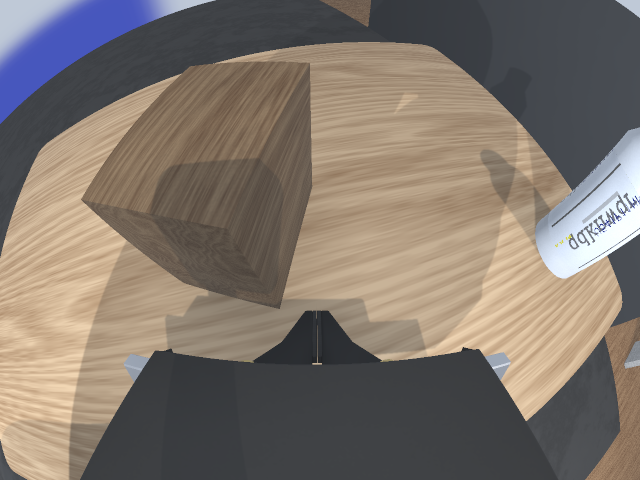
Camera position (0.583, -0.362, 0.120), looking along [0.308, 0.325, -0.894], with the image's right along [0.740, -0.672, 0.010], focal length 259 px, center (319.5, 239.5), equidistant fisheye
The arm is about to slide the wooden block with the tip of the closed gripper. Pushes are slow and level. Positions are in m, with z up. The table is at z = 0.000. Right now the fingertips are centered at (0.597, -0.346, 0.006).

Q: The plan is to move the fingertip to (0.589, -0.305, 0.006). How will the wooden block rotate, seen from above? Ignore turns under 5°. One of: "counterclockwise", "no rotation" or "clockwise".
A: clockwise
